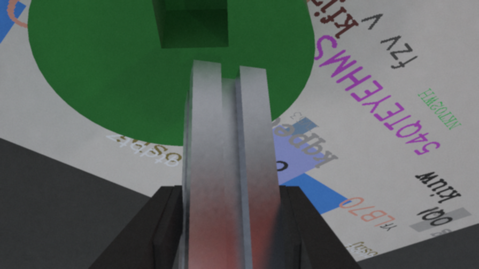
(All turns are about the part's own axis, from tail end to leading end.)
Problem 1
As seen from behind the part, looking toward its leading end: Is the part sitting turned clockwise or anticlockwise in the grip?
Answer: Clockwise

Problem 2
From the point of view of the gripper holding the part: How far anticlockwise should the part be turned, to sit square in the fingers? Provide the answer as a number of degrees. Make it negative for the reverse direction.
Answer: 13.1
